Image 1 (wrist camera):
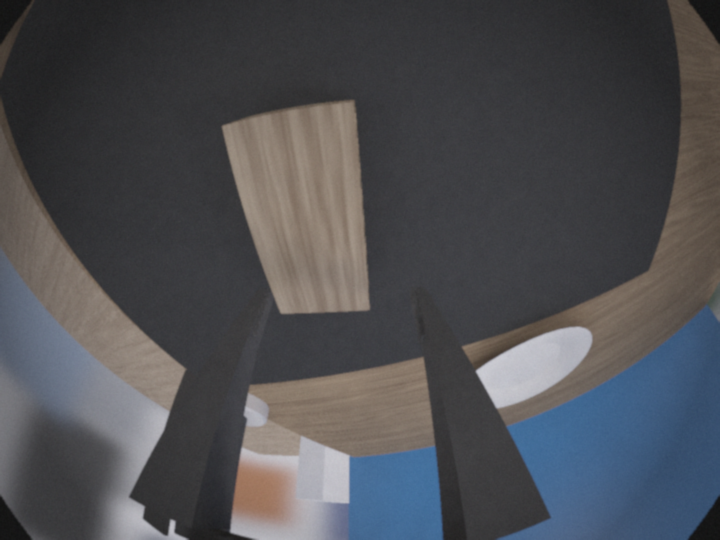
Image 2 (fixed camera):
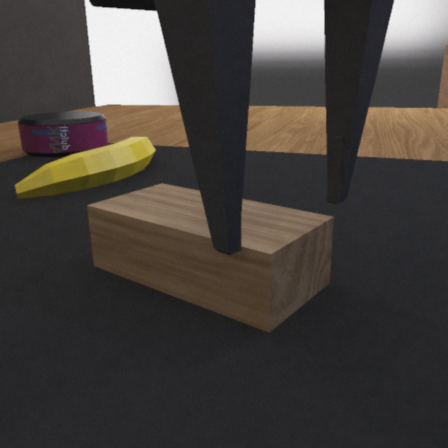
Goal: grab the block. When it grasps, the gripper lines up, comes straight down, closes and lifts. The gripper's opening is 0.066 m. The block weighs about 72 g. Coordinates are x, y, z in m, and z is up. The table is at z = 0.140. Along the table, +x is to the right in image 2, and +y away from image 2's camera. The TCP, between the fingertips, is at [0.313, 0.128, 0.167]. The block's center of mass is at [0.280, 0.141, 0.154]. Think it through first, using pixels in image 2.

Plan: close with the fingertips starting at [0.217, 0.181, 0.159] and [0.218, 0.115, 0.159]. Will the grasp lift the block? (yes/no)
Open fingertips: [81, 206] and [31, 260]
Their height above the table: 0.019 m
Way in: clear.
Between the pads: nothing. They close 0.009 m to the side of it.
Answer: no
